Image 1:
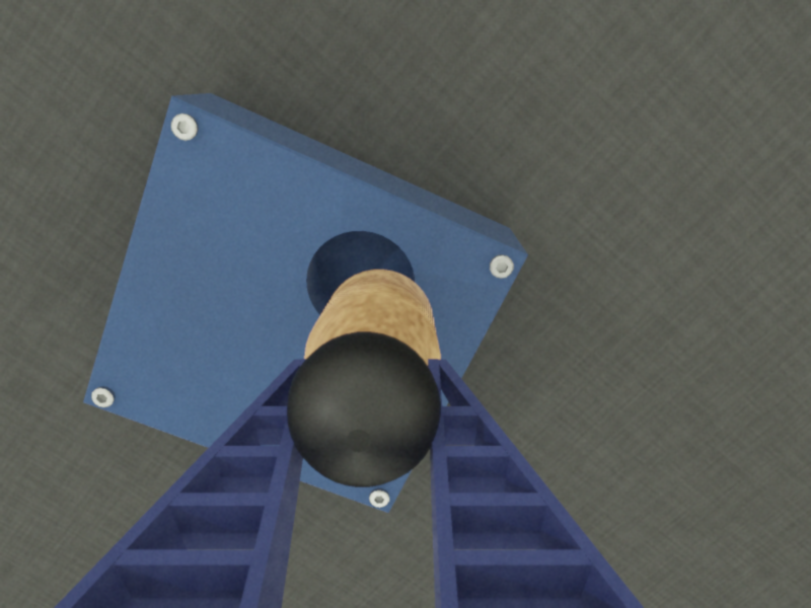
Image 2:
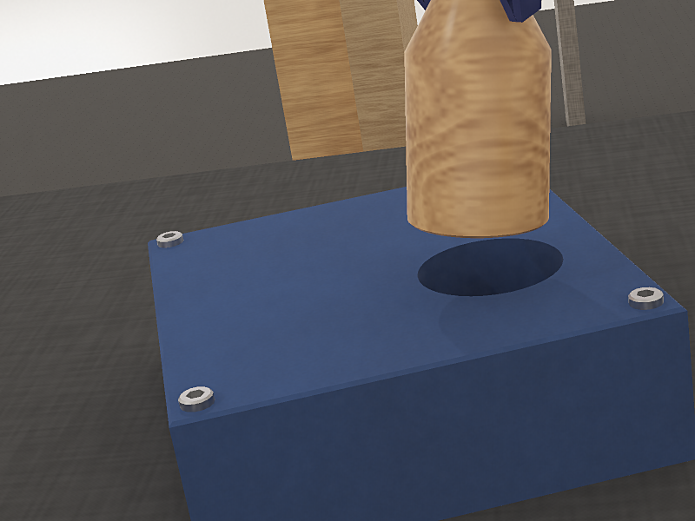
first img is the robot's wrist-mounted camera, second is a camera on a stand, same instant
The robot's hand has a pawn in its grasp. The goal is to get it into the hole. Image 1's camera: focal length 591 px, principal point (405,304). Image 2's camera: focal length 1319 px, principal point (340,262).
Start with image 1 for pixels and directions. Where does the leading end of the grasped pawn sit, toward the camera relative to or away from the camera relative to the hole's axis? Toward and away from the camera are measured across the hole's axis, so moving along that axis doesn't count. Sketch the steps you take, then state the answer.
Image 1: leading end at (379,322), hole at (360,283)
Image 2: leading end at (477,219), hole at (489,265)
Let g be the gap along the axis, d the offset away from image 1's camera, and s the offset to the right in image 1
s ≈ 6.6 mm
In image 1 it looks 8.5 mm out along the axis: 0.33 g + 0.94 d - 0.06 s = 8.5
In image 2 it looks 9.2 mm out along the axis: 0.93 g - 0.17 d - 0.34 s = 9.2
Solving: g = 13.2 mm, d = 4.8 mm
Answer: away
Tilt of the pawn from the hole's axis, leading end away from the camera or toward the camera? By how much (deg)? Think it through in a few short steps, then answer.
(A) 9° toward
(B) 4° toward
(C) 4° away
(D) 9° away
Leading end at (379,322)
50 mm back along its center line: (367,391)
If it were straight, that would be at (367,430)
The difference has a component of 37.1 px toward the camera
At about 4.97 px/mm, that's 37.1 / 4.97 = 7.5 mm
Its tail end leans asin(7.5 / 50) = 9° that way, so its leading end points away from the camera
Answer: D
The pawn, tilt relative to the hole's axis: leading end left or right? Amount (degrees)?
right, 1°
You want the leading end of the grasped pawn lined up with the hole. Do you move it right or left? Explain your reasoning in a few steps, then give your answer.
Leading end at (379,322), hole at (360,283)
Gap along the axis ≈ 13.3 mm
Pushed straight in, it lands at (381,303)
Its miss has a component of 24.1 px right
Scale that way ≈ 3.64 px/mm
Offset = 24.1 / 3.64 = 6.6 mm
Answer: left
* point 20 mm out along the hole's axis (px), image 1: (354,310)
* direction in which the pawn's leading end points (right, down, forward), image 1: [0.00, -0.21, 0.98]
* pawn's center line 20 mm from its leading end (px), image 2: (477,118)
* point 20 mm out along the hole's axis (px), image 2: (477,173)
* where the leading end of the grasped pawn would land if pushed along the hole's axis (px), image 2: (485,281)
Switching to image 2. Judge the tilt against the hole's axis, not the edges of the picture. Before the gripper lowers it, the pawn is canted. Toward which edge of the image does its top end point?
Right
